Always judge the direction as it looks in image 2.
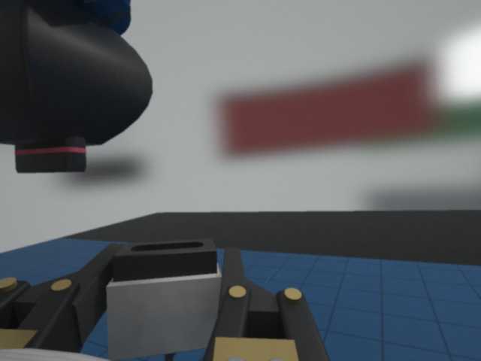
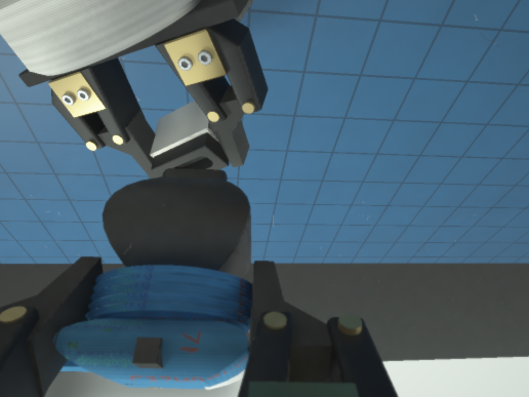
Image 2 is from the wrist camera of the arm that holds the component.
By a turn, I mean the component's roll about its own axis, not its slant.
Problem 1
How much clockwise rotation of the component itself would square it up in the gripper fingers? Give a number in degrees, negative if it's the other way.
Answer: 0
